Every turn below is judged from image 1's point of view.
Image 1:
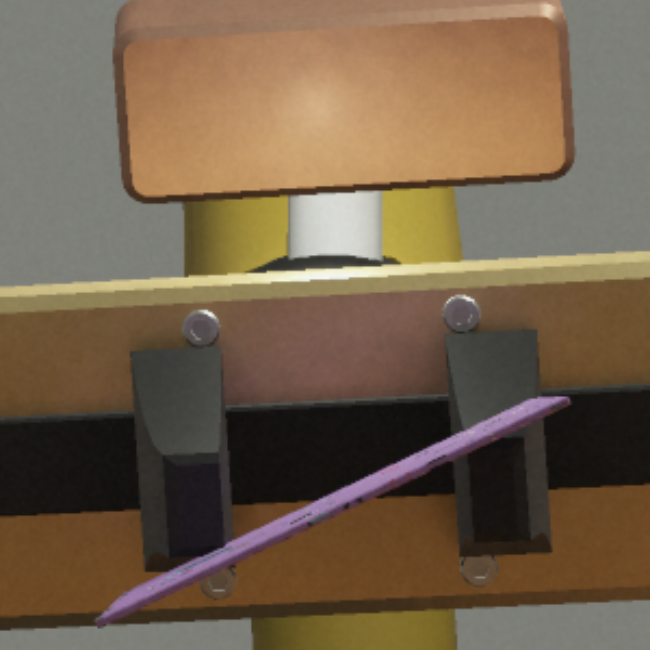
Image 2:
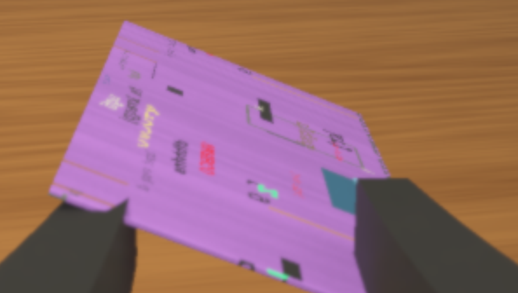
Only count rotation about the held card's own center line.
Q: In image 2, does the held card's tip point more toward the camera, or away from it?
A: Away
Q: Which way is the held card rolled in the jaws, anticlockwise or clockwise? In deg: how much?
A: Anticlockwise, 22°
